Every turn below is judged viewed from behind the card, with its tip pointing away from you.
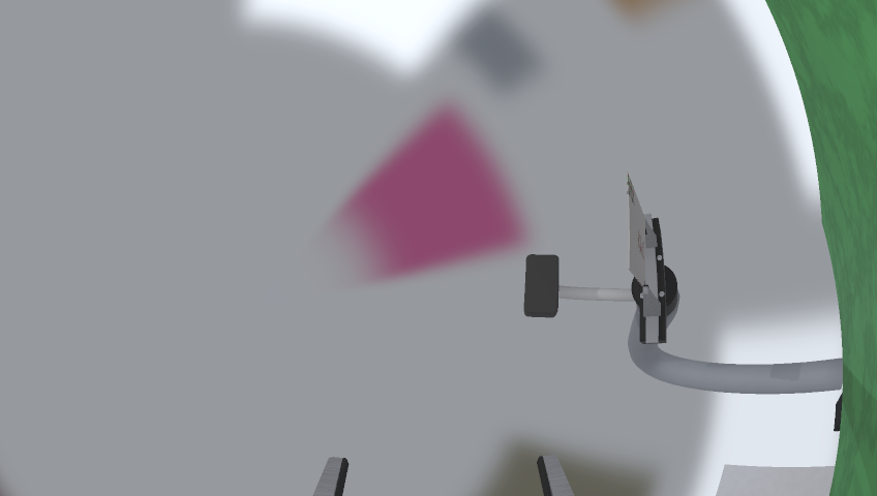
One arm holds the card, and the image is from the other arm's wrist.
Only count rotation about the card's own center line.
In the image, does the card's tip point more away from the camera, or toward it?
Toward
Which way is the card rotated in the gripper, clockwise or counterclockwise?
Counterclockwise
